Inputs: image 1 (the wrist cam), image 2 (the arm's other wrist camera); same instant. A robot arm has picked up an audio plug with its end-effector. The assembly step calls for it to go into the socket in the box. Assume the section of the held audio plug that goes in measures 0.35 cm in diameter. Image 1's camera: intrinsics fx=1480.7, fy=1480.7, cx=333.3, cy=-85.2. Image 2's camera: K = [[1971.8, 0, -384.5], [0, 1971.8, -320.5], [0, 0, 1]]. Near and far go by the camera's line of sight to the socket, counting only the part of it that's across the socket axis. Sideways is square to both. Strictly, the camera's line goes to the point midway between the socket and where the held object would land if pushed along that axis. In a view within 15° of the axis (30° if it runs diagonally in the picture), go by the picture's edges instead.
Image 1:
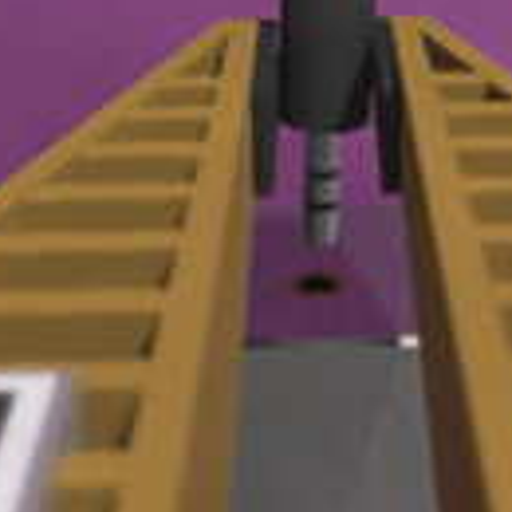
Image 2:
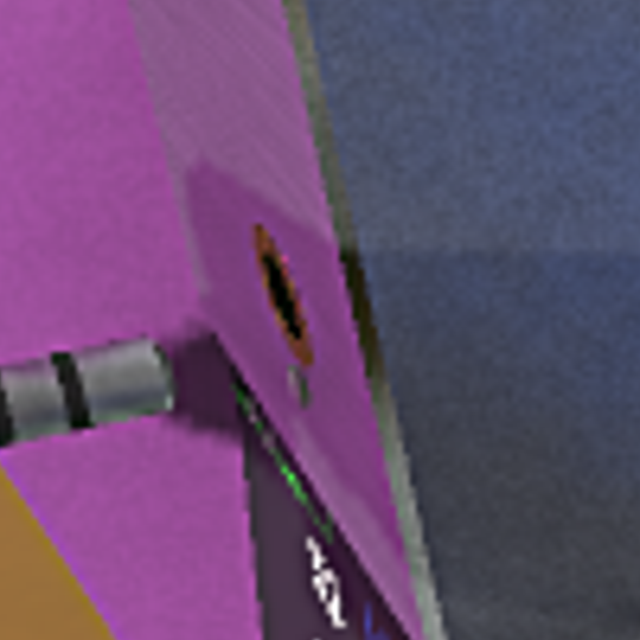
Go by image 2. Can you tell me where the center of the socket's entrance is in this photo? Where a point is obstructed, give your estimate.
(282, 295)
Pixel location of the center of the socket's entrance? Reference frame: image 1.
(317, 285)
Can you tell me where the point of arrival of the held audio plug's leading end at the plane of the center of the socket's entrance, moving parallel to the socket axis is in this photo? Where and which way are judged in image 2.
(311, 332)
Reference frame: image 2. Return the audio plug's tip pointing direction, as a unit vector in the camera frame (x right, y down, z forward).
[0.98, -0.21, -0.01]
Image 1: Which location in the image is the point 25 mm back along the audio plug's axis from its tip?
(328, 14)
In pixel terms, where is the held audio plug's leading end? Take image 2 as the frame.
(167, 370)
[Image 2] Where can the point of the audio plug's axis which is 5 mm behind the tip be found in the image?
(61, 393)
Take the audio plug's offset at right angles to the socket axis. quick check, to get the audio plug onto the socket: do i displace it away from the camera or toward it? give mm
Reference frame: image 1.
away from the camera, 4 mm
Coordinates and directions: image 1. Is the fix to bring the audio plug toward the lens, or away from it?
Away from the lens, 4 mm.
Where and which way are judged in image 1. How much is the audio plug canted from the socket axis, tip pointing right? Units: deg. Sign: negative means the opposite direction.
-3
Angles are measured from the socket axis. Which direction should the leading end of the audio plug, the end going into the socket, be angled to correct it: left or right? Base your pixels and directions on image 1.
right
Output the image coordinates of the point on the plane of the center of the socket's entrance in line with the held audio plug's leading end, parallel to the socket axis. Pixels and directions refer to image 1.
(319, 302)
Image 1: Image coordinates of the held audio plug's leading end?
(318, 242)
